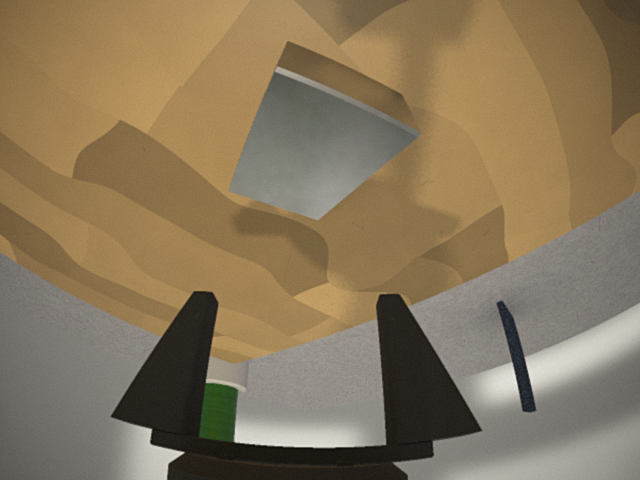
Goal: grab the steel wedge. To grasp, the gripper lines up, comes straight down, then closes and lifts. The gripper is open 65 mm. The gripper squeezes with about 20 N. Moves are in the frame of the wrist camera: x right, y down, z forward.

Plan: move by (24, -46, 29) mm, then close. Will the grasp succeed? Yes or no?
No
